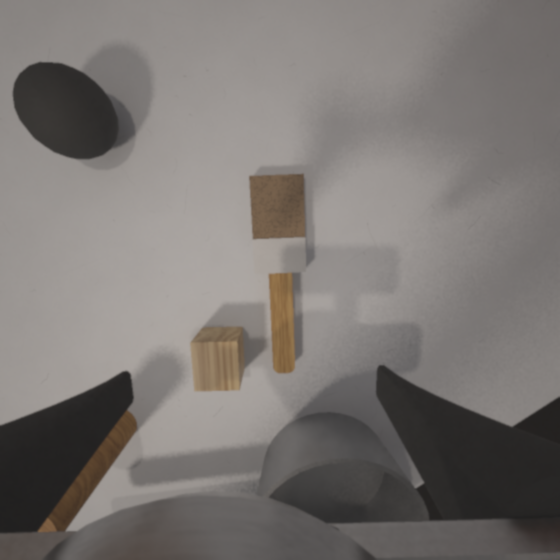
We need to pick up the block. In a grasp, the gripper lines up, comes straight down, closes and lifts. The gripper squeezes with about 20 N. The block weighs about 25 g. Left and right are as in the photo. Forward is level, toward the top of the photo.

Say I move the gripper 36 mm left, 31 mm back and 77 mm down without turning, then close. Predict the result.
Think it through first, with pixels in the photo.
Open fingertips: (144, 365) and (284, 361)
Their height above the table: 34 mm
Way in: clear.
Between the pads: nothing. They close 3 mm short of it.
Answer: The fingers miss it, and close on air.

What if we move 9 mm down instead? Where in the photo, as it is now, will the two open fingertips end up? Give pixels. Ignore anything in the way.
(144, 373) and (368, 368)

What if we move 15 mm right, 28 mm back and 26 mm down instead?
(193, 406) and (383, 401)
